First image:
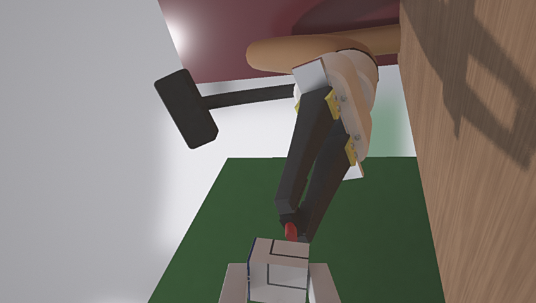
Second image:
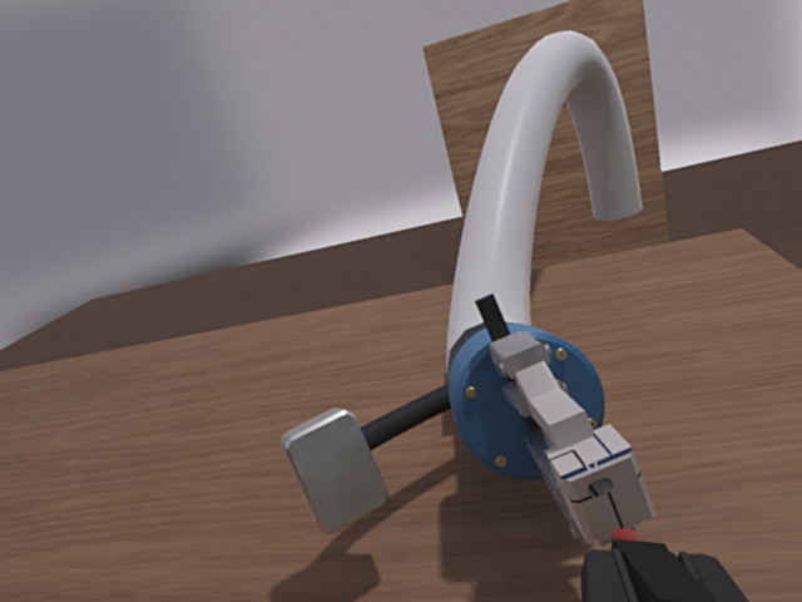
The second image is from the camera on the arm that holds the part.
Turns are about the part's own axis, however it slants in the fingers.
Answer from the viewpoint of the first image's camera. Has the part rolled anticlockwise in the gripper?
yes

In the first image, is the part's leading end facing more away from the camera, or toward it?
toward
